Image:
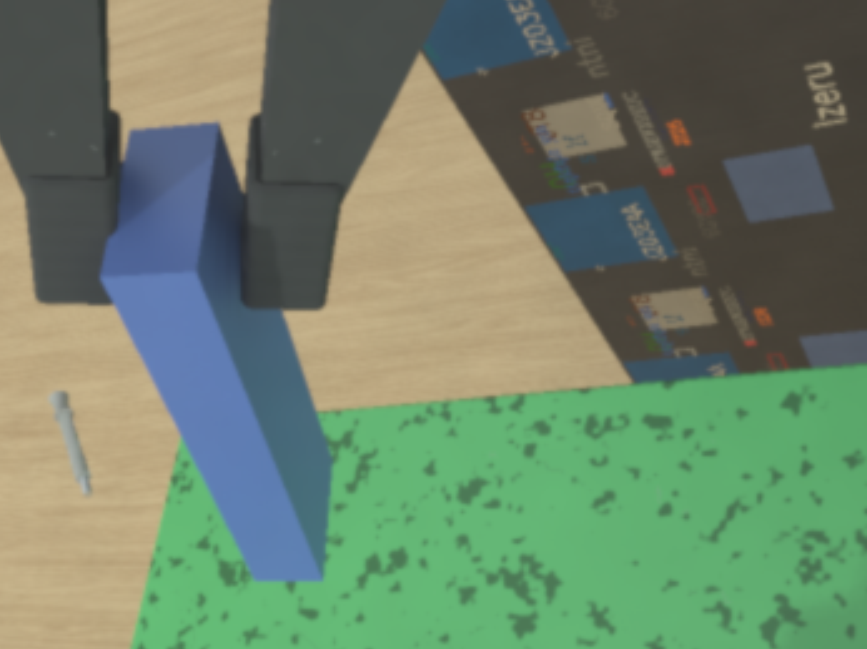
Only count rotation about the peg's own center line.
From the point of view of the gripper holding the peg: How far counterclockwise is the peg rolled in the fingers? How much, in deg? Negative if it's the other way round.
-6
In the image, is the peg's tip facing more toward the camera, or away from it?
Away
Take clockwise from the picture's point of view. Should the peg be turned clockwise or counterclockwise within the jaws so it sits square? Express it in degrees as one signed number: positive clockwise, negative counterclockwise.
-6
